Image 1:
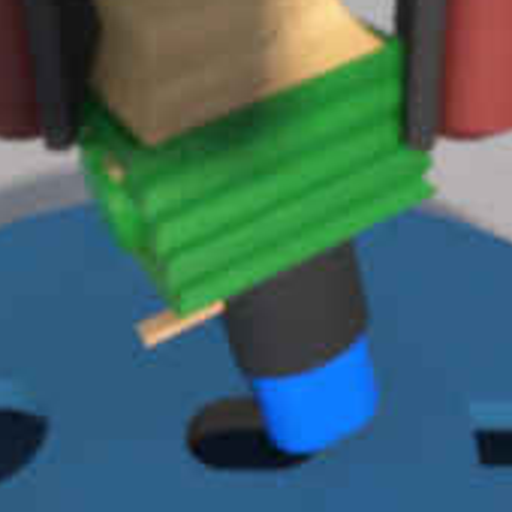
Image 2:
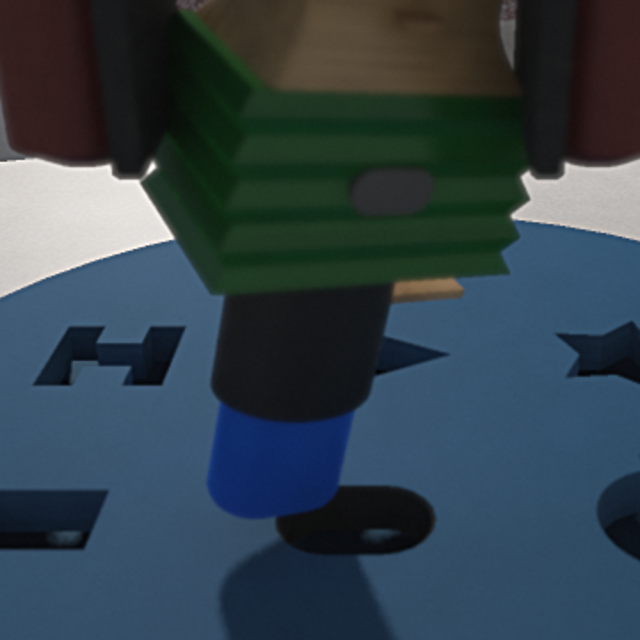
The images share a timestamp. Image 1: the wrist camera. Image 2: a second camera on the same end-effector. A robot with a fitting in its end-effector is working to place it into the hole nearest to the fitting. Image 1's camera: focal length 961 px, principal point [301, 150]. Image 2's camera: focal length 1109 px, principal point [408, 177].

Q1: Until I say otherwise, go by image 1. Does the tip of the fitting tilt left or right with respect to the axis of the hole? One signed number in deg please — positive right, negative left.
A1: 12
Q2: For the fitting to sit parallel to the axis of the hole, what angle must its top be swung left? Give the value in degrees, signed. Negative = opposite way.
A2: -12
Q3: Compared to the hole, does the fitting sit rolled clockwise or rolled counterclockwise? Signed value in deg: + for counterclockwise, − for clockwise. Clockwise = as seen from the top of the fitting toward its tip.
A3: 28
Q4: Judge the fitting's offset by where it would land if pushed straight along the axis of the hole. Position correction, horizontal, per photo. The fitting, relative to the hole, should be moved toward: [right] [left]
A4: Left
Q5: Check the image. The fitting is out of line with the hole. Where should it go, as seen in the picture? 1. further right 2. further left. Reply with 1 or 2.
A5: 2
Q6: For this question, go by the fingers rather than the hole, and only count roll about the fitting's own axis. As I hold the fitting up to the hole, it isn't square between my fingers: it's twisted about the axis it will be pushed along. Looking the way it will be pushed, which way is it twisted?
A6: Counterclockwise
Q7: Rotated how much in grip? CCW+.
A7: +28°
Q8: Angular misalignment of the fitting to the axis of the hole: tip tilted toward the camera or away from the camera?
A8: Toward
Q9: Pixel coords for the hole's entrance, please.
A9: [253, 432]
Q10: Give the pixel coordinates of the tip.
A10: [324, 414]
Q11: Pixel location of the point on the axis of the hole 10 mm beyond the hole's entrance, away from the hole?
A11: [250, 365]
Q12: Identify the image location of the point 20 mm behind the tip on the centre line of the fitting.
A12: [283, 265]
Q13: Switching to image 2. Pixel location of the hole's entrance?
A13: [355, 518]
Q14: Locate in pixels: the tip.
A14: [272, 487]
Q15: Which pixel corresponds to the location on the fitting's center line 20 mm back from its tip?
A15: [309, 297]
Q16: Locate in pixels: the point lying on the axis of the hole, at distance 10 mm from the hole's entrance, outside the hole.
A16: [354, 424]
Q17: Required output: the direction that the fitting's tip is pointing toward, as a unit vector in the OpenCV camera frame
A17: [-0.20, 0.91, 0.37]
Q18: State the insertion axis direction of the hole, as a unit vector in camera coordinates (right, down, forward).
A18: [0.00, 0.94, 0.34]
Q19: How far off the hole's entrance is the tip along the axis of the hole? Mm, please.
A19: 3.2 mm
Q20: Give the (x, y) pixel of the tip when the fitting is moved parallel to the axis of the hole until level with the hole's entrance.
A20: [273, 516]
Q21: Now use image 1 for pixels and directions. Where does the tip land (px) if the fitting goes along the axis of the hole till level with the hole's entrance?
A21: [323, 435]
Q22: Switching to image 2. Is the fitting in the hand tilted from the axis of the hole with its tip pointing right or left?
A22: Left
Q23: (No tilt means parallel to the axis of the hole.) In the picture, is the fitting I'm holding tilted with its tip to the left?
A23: Yes
